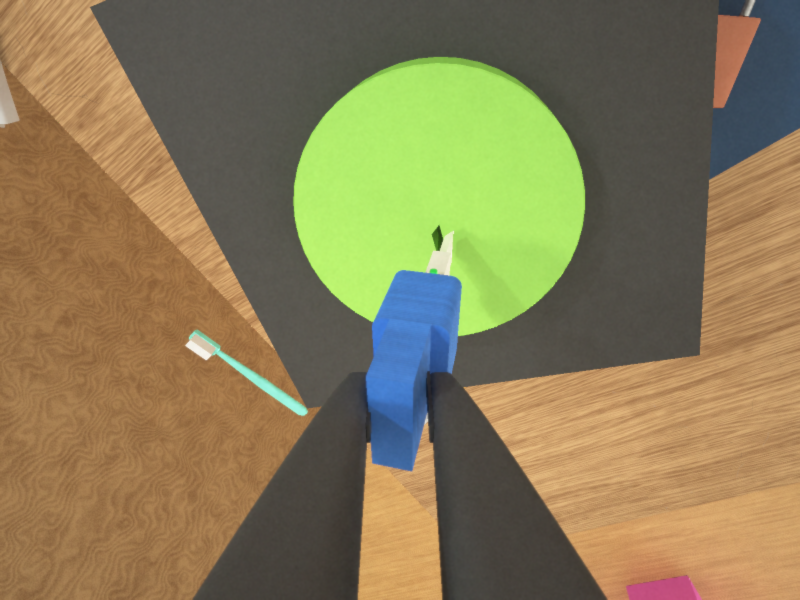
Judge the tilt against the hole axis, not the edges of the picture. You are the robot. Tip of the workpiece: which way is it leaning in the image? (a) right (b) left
a
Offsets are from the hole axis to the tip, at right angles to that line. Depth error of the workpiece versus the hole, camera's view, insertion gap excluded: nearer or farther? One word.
nearer
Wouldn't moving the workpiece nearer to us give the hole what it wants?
No
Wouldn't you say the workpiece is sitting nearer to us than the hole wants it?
Yes
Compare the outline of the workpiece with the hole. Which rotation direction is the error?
Clockwise
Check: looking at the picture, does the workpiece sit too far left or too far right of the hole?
Too far right
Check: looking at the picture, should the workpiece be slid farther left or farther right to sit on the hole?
Farther left
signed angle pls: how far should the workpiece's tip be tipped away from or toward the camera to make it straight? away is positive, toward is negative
+2.4°
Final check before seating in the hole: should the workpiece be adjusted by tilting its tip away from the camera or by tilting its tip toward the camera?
It should be adjusted by tilting its tip 2.4° away from the camera.
